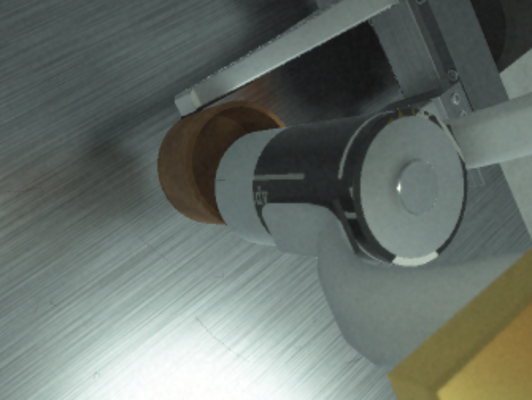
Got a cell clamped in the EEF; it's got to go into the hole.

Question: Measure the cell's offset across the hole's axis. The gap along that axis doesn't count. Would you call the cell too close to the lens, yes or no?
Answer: No
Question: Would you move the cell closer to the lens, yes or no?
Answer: Yes
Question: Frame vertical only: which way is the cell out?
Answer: Toward the bottom
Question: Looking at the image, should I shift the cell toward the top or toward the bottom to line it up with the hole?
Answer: Shift it toward the top of the image.
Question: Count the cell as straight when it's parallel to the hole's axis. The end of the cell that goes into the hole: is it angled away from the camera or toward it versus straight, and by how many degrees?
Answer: Toward the camera, 2°
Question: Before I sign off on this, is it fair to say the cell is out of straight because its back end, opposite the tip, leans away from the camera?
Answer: Yes
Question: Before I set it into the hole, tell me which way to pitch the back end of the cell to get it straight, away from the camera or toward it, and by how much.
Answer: Toward the camera by 2°
